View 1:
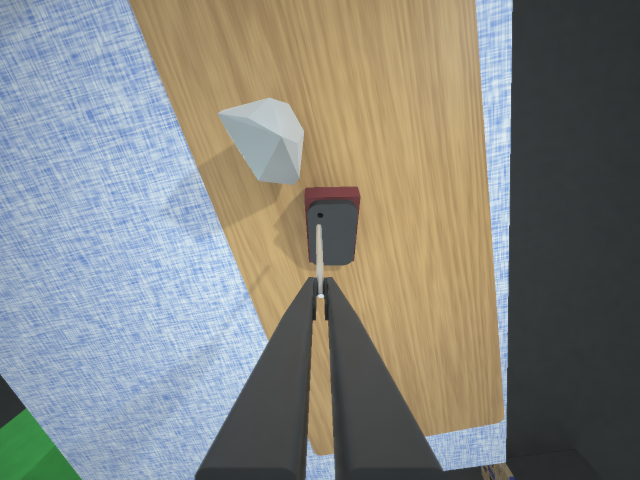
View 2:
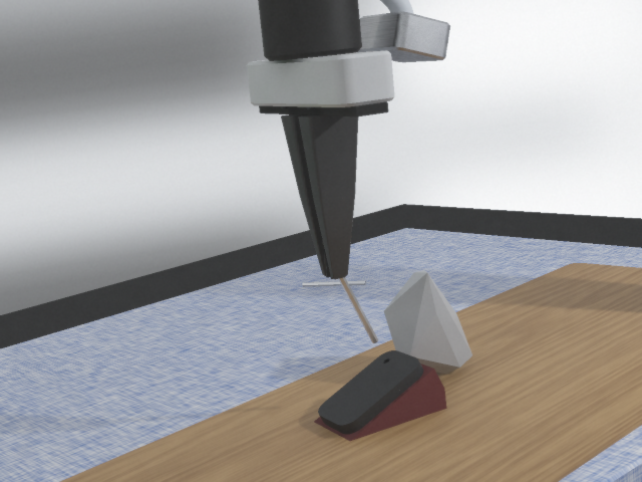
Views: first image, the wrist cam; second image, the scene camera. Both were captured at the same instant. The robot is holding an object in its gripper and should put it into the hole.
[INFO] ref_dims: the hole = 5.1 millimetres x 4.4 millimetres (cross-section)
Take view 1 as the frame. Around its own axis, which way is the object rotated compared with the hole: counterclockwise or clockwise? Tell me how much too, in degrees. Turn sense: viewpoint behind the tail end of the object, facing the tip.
Unclear from this view: somewhere between 26° clockwise and 18° counterclockwise. I'd look again from closer, or from another side.
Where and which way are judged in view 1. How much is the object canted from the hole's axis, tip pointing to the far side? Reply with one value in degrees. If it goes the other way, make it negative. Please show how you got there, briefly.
Tip at [318, 226]
50 mm back along its center line: [320, 274]
If it were straight, that would be at [318, 274]
The difference has a component of 0.0 px to the near side
At about 1.14 px/mm, that's 0.0 / 1.14 = 0.0 mm
Its tail end leans asin(0.0 / 50) = 0° that way
Answer: 0
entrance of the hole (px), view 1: [320, 215]
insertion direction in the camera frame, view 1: [0.00, -0.65, 0.76]
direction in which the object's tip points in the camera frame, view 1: [-0.02, -0.65, 0.76]
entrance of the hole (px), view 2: [386, 360]
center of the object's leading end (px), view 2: [375, 341]
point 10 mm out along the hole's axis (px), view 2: [379, 348]
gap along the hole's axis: 15.3 mm
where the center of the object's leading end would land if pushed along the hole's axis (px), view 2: [385, 360]
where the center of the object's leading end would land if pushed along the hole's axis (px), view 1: [318, 215]
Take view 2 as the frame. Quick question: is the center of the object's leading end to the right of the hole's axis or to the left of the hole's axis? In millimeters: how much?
left, 0.1 mm
